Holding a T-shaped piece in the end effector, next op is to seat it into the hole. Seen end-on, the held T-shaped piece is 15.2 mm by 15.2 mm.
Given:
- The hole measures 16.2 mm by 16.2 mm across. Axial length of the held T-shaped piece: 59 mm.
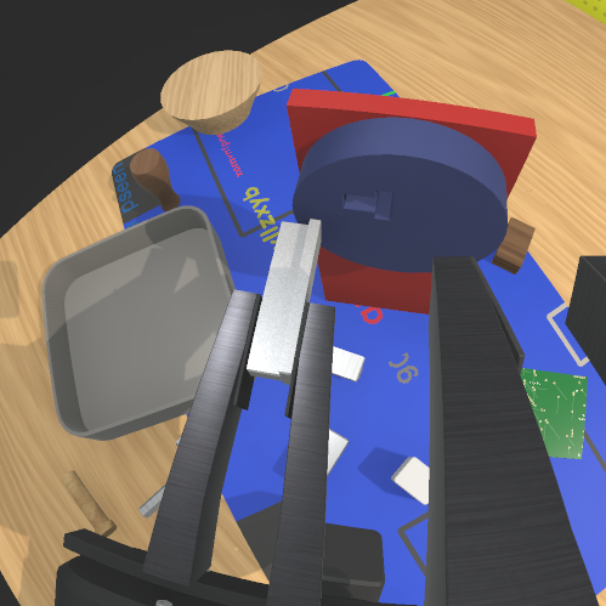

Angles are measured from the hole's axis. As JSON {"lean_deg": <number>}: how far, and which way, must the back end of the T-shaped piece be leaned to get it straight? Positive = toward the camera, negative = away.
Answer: {"lean_deg": -5}
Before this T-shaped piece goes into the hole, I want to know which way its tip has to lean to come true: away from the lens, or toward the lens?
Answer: Toward the lens
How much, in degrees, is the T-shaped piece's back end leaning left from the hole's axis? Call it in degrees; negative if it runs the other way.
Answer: -1
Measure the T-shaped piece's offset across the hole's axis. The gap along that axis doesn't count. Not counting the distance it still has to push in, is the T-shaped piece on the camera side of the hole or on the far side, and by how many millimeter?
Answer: On the far side, 24.5 mm.
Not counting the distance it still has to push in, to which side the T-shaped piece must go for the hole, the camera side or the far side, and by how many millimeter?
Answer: To the camera side, 24.5 mm.
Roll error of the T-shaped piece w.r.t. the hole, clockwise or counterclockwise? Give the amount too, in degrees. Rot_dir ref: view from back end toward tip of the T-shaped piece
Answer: 4 degrees clockwise
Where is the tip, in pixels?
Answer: (301, 228)
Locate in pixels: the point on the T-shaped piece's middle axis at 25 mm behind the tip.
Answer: (289, 284)
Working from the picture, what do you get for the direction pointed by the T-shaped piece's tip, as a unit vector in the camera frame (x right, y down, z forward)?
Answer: [0.12, -0.86, 0.49]
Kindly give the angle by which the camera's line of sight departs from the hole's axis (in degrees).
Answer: 57
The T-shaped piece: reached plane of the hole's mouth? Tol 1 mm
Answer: yes
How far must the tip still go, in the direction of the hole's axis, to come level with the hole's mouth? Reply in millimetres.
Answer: 0.9 mm
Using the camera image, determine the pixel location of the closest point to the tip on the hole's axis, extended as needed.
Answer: (366, 206)
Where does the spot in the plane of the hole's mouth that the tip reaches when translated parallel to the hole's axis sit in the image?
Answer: (302, 226)
